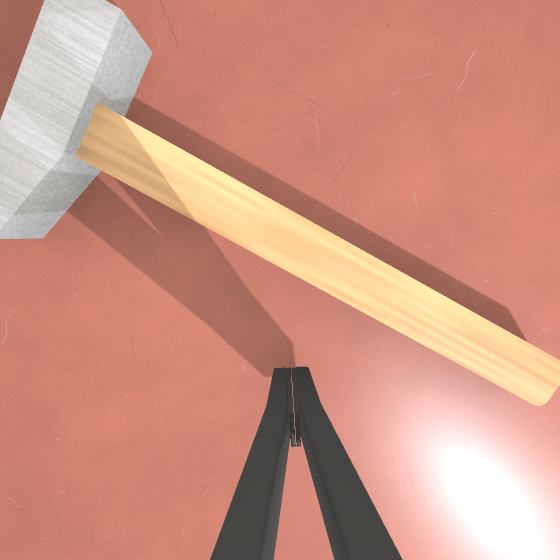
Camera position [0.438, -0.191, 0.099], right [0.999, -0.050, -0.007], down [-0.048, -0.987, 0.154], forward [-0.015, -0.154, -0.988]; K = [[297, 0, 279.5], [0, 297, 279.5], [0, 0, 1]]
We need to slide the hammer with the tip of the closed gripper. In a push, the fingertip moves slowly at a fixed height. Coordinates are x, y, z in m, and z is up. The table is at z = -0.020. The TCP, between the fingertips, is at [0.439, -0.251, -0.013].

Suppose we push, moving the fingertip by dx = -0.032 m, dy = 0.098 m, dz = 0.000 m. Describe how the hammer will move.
It slides, and turns counterclockwise by about 40° (seen from above).
